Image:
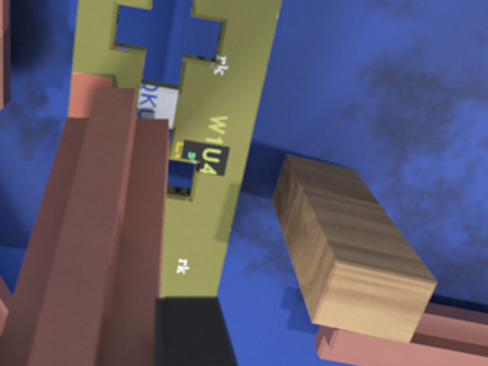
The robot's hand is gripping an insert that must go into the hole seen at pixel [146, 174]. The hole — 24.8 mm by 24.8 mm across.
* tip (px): [119, 132]
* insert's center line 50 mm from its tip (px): [96, 265]
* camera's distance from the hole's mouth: 17.2 cm
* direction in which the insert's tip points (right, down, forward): [0.04, -0.66, 0.75]
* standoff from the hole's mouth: 3.9 mm
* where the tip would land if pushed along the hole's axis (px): [120, 128]
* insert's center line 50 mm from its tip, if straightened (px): [93, 205]

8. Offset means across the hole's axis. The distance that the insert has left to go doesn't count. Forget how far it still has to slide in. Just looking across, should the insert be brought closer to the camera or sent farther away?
farther away

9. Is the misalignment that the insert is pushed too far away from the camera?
No

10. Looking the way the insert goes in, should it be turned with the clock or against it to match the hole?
With it

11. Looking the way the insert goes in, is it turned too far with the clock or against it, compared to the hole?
Against it

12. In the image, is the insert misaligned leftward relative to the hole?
Yes

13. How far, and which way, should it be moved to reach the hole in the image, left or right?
9.1 mm right

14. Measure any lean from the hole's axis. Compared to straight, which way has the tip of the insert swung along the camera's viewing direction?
Toward the camera

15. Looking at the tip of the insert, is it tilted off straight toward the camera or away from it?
Toward

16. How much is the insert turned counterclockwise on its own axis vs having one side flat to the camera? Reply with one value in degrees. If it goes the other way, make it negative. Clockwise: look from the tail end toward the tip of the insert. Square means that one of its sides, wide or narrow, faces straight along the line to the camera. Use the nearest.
+11
